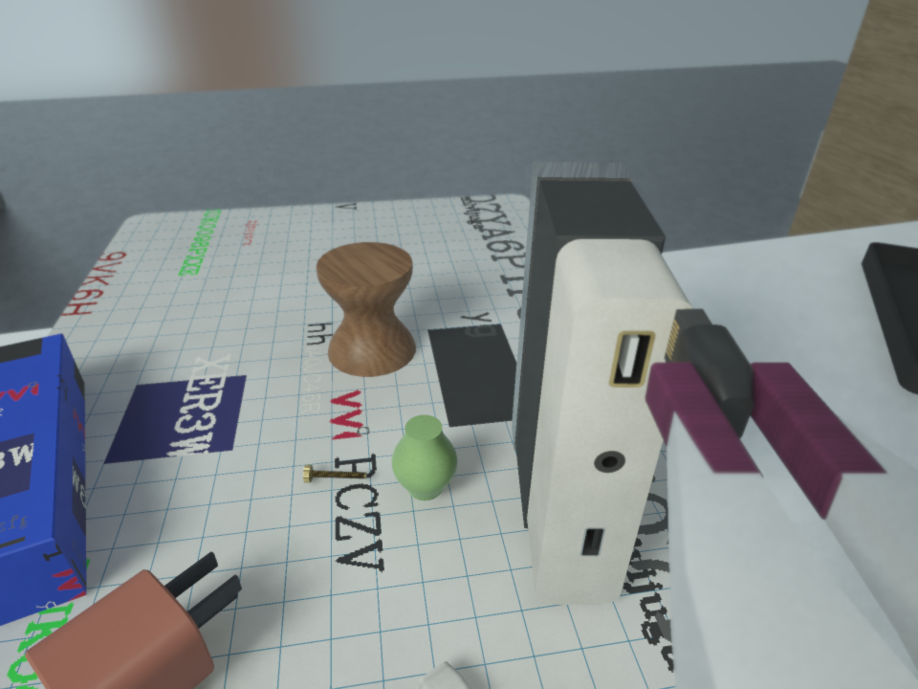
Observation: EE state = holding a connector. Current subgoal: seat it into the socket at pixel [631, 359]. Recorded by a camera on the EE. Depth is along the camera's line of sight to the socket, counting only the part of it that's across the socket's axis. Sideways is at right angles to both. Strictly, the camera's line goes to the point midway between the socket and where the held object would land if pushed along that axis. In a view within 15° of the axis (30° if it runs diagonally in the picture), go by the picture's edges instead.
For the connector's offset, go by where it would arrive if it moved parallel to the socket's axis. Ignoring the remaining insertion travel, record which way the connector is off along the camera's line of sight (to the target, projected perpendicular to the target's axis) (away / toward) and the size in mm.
Toward, 1.7 mm
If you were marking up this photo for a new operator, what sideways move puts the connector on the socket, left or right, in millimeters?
Left, 12.7 mm
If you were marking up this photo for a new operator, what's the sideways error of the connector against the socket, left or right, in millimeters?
Right, 12.7 mm
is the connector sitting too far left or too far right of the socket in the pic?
too far right
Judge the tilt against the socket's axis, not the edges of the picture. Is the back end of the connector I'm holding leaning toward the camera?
No.
